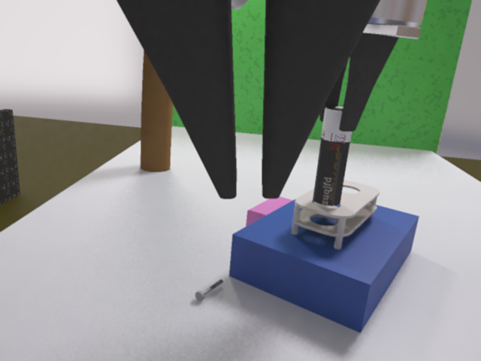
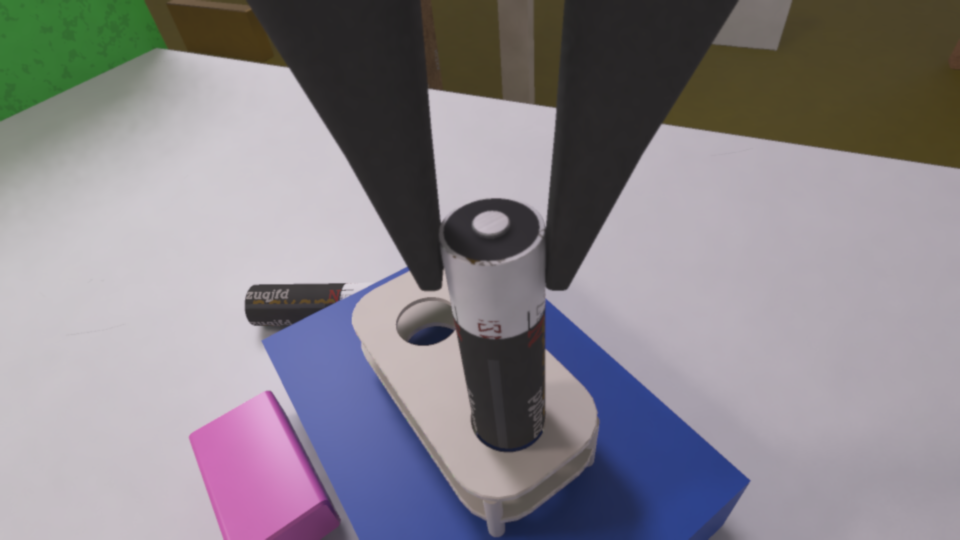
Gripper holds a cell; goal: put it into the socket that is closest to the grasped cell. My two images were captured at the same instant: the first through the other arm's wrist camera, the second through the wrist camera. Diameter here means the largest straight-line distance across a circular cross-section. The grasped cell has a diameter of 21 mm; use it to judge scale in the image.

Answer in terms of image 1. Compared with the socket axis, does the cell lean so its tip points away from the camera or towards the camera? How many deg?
0°
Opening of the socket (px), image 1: (326, 203)
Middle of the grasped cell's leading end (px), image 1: (326, 201)
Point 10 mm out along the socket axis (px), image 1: (328, 190)
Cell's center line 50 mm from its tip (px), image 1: (336, 136)
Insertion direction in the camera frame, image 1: [-0.08, 0.95, 0.31]
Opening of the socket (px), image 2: (508, 416)
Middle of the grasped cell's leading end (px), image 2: (508, 414)
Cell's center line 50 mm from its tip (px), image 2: (497, 296)
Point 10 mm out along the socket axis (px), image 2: (506, 397)
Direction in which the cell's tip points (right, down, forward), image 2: [0.08, 0.72, 0.69]
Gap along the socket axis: 1.6 mm
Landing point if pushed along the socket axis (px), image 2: (509, 417)
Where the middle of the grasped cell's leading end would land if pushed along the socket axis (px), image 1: (326, 203)
